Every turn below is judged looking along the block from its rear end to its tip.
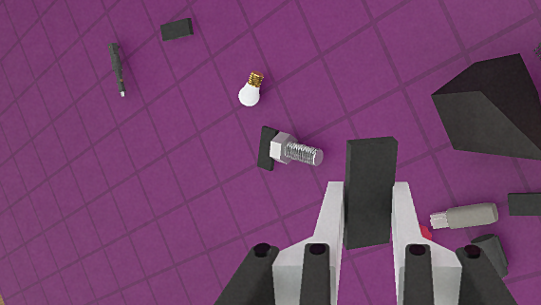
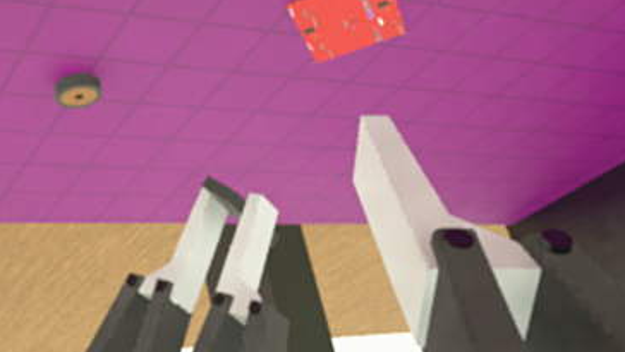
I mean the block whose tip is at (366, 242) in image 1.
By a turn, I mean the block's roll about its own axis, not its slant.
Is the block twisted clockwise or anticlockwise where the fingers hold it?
Anticlockwise
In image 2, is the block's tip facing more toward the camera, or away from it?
Toward
